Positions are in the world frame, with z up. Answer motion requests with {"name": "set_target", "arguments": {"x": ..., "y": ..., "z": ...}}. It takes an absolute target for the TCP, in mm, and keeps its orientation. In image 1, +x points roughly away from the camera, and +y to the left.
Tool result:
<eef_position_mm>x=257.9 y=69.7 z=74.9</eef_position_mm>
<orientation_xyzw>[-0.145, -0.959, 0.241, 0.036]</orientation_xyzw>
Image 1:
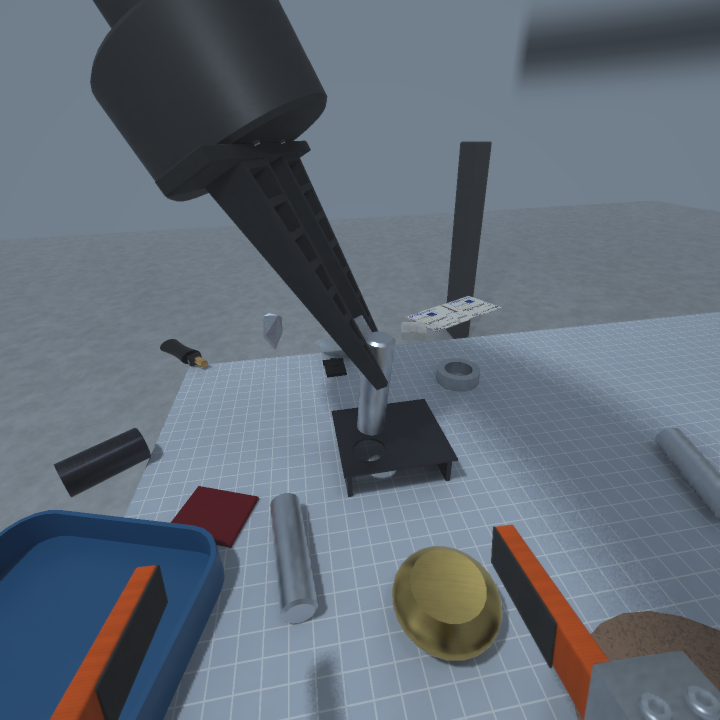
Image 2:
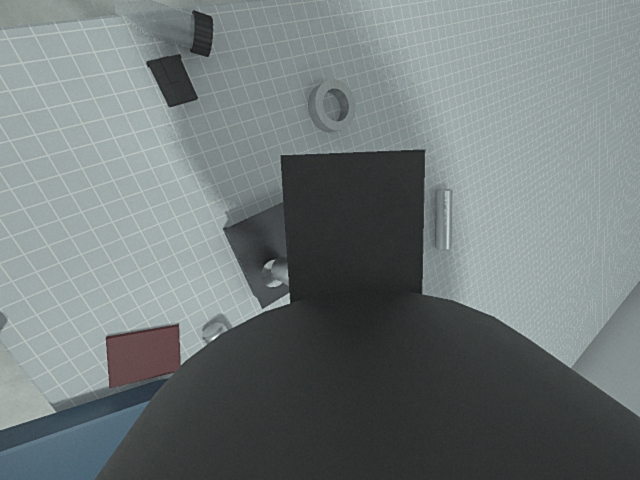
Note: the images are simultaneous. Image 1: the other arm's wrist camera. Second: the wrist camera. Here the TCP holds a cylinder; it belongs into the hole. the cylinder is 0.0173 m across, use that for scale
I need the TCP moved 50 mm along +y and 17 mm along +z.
{"name": "set_target", "arguments": {"x": 257.9, "y": 119.7, "z": 91.9}}

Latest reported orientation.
[-0.145, -0.959, 0.241, 0.036]

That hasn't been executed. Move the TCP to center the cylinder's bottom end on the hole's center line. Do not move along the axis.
{"name": "set_target", "arguments": {"x": 251.4, "y": 71.9, "z": 74.9}}
